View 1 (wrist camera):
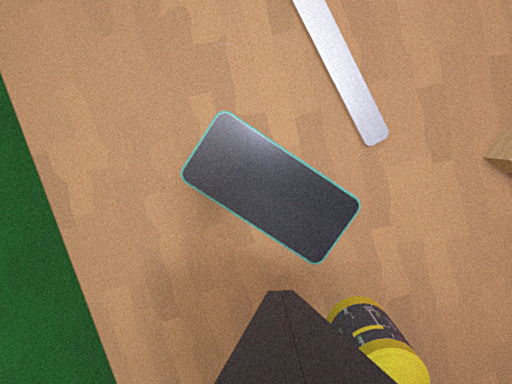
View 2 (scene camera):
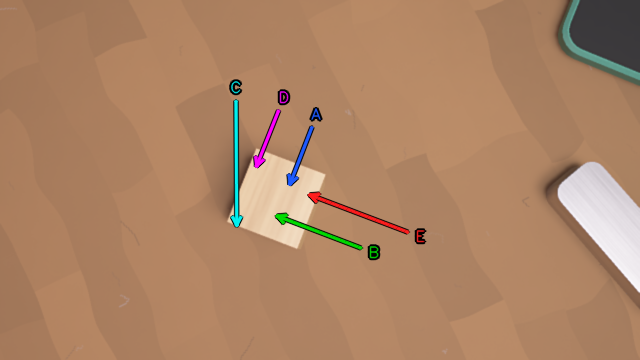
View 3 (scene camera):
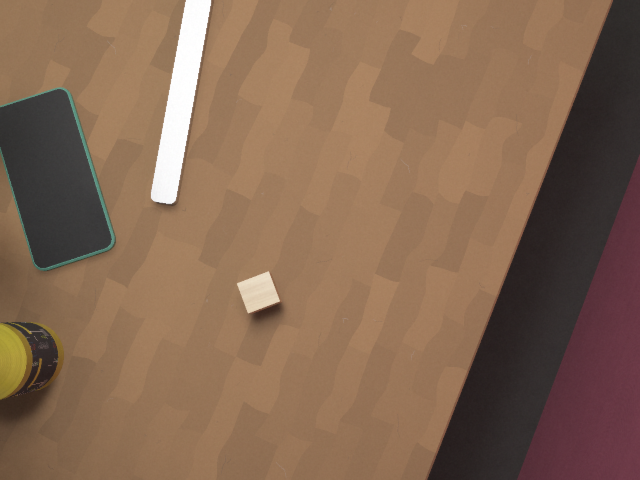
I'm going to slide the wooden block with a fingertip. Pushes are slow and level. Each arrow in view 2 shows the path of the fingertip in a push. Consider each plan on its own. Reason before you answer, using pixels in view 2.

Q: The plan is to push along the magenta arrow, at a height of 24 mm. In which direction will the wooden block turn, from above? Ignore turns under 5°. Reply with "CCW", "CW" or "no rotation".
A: Center of mass: (280, 202)
Path: (278, 110) to (256, 165)
Looking along the push, its line passes 12 mm right of the center of mass.
Pushing on the right turns it counterclockwise.
Answer: CCW

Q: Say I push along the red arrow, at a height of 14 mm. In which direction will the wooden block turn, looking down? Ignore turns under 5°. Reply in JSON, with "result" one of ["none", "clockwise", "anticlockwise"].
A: Center of mass: (280, 202)
Path: (407, 232) to (310, 195)
Looking along the push, its line passes 7 mm right of the center of mass.
Pushing on the right turns it counterclockwise.
Answer: {"result": "anticlockwise"}

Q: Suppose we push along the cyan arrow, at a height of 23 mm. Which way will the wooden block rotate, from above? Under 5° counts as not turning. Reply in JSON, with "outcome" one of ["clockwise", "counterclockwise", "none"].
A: Center of mass: (280, 202)
Path: (235, 101) to (236, 225)
Looking along the push, its line passes 16 mm right of the center of mass.
Pushing on the right turns it counterclockwise.
Answer: {"outcome": "counterclockwise"}
